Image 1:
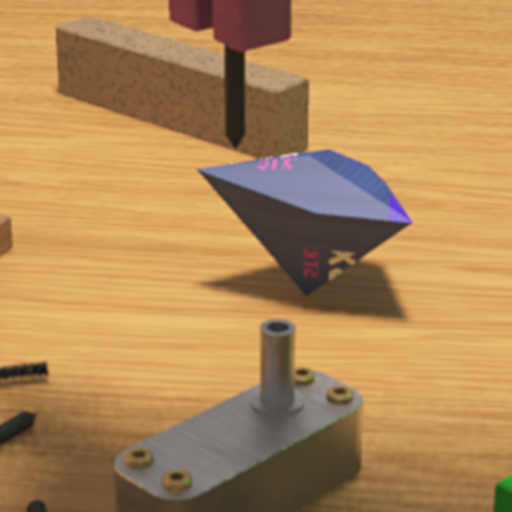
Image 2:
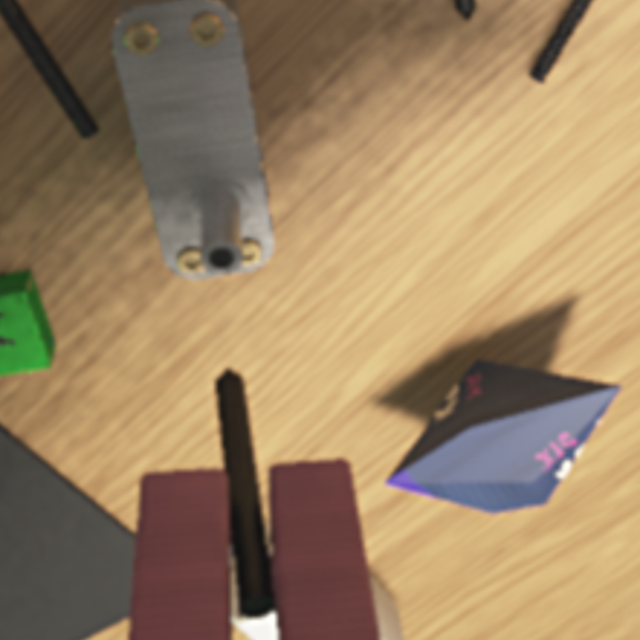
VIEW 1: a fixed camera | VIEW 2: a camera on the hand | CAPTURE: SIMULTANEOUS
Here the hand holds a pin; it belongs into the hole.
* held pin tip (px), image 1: [235, 147]
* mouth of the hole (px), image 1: [277, 327]
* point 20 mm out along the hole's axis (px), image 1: [278, 238]
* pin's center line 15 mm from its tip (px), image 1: [234, 70]
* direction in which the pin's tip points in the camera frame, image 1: [0.00, 0.92, 0.39]
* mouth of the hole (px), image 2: [221, 258]
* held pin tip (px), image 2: [227, 370]
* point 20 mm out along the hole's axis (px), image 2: [223, 328]
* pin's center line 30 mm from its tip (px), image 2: [251, 558]
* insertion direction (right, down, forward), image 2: [-0.11, -0.54, 0.84]
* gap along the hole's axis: 42 mm
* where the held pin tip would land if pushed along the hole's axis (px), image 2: [223, 208]
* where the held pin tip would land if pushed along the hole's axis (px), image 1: [236, 340]
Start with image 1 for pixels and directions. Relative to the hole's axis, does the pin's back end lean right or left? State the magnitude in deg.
0°
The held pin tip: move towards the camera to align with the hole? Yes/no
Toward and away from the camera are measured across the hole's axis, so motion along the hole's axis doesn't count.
no
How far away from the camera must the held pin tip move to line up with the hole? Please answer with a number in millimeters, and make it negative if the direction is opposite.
+6
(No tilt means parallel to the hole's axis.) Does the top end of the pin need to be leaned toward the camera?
Yes
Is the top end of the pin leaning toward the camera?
No
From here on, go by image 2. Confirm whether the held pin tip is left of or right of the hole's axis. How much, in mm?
0 mm
